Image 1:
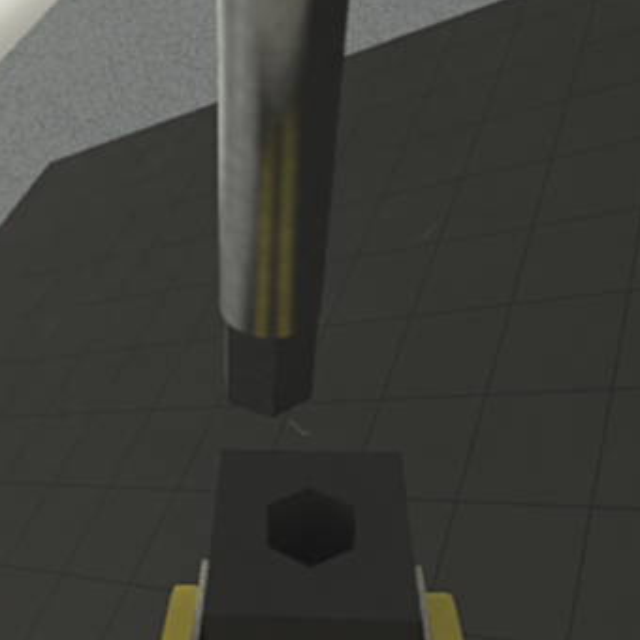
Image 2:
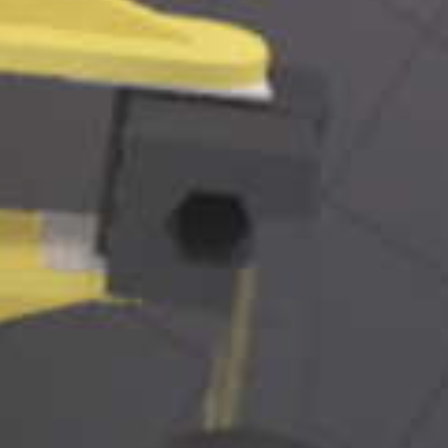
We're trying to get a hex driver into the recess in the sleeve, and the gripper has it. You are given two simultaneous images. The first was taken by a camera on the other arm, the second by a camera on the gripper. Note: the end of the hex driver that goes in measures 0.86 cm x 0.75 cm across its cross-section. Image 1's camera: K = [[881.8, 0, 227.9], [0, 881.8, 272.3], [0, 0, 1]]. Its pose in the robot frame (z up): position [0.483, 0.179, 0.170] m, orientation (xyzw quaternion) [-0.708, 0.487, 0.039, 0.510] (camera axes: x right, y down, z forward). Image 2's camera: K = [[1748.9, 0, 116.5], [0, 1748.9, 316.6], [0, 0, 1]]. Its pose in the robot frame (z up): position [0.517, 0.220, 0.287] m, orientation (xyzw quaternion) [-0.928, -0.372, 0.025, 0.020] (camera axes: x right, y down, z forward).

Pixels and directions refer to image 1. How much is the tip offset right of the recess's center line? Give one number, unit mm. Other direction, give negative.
-3.7

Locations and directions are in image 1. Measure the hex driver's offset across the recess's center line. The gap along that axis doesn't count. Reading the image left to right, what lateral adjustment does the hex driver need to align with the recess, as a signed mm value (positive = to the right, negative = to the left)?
+3.7 mm

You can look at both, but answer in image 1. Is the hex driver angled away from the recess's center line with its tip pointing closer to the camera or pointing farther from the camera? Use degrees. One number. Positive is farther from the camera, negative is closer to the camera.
5.4

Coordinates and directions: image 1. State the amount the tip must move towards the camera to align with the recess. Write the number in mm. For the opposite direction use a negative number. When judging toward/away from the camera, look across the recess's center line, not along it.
6.0

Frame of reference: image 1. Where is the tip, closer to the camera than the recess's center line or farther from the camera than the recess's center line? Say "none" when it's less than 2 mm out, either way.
farther

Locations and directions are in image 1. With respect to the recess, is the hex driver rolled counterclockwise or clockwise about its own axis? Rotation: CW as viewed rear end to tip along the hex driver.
counterclockwise

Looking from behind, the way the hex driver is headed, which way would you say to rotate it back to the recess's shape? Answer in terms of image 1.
Clockwise.

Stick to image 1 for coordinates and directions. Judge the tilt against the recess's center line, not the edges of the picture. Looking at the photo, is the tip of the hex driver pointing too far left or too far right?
It's pointing too far left.

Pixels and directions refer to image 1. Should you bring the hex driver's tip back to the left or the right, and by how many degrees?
The right, 3.4°
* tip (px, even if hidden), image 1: [266, 386]
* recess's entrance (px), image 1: [310, 525]
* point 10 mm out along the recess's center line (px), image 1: [310, 446]
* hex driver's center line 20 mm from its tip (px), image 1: [274, 204]
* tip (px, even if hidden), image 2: [279, 251]
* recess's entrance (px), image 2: [210, 229]
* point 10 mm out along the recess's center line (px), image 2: [211, 272]
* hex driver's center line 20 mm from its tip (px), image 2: [266, 361]
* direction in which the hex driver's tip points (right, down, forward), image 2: [0.14, -0.50, 0.86]
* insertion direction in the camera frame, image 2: [0.04, -0.46, 0.89]
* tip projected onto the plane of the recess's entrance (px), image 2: [274, 202]
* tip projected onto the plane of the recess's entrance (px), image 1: [270, 477]
